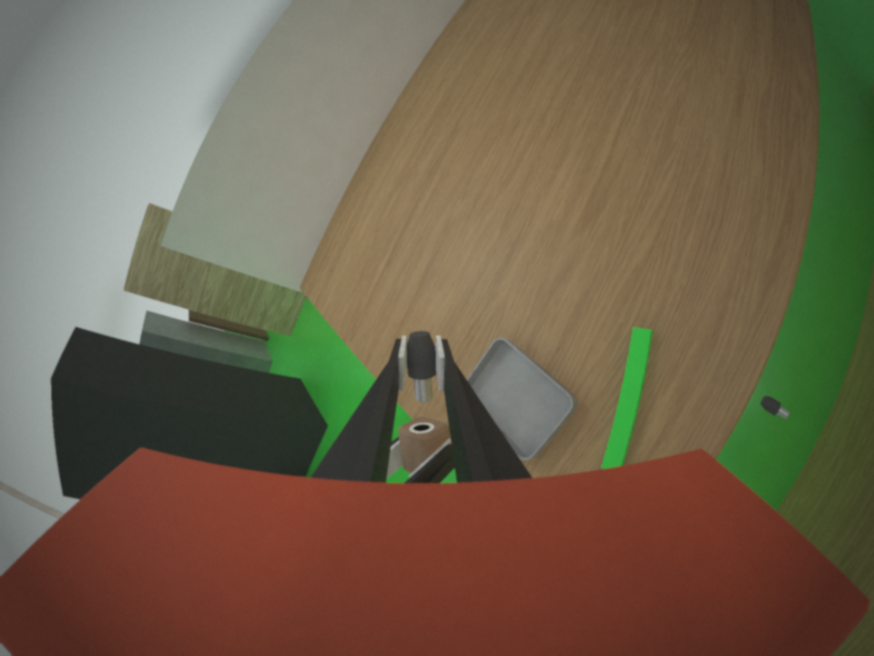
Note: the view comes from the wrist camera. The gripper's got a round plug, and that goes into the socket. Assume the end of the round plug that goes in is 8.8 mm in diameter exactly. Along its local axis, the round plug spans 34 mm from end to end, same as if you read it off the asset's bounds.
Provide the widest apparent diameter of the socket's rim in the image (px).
17 px
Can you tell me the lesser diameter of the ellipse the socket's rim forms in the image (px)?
7 px
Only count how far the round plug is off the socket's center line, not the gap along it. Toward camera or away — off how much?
9 mm toward the camera.
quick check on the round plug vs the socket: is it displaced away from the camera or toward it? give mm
toward the camera, 9 mm
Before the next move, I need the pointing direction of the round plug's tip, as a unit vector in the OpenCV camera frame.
[0.06, 0.97, 0.22]
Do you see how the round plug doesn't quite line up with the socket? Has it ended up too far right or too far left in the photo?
It's ended up too far right.
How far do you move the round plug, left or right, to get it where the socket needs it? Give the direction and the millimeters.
3 mm left
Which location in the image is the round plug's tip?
[424, 399]
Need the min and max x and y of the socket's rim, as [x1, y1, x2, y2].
[413, 424, 430, 431]
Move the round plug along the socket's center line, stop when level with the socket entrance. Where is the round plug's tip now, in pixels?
[427, 434]
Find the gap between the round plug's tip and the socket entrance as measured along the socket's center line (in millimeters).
19 mm
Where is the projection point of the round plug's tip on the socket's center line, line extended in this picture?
[418, 394]
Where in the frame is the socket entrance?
[421, 427]
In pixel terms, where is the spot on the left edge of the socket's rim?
[413, 428]
